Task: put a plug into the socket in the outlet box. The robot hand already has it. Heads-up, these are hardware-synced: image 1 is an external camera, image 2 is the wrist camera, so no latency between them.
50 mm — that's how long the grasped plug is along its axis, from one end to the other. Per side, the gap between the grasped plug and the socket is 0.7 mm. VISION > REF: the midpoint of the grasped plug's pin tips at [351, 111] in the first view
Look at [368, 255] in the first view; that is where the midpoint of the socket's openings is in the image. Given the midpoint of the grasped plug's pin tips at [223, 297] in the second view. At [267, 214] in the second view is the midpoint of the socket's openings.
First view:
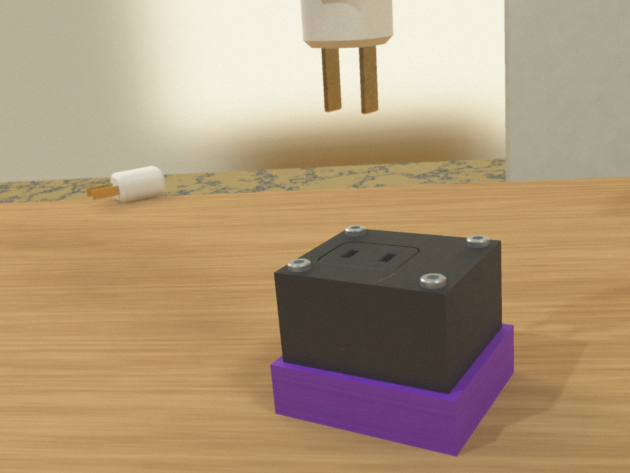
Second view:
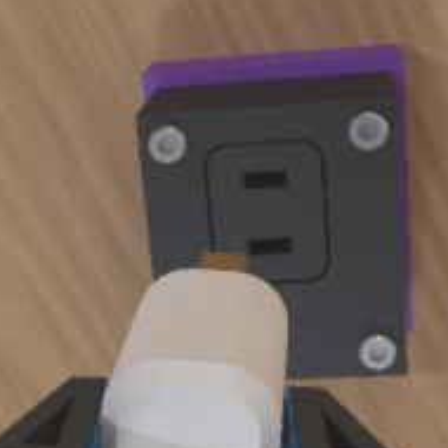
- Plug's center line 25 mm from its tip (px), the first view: [347, 19]
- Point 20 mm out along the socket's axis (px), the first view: [364, 191]
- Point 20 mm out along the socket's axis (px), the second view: [262, 247]
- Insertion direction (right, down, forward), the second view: [0.11, -0.33, 0.94]
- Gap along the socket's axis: 44.1 mm
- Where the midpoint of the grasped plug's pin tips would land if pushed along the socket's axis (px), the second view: [243, 214]
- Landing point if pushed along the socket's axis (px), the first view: [361, 259]

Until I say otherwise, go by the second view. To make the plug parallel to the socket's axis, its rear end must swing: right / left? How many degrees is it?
0°

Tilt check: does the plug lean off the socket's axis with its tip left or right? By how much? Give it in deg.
0°

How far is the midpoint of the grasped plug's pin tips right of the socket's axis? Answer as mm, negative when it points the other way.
-4.4

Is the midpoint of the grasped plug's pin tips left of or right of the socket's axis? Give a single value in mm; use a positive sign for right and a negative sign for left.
-4.4

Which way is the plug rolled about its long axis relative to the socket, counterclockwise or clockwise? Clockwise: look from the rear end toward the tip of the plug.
Clockwise

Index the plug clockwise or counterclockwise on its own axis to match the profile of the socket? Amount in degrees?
Counterclockwise, 7°

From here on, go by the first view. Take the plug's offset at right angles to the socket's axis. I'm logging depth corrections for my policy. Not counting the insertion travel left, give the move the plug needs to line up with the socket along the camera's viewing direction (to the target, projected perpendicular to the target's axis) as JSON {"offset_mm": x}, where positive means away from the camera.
{"offset_mm": 3.9}

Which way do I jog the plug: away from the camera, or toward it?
away
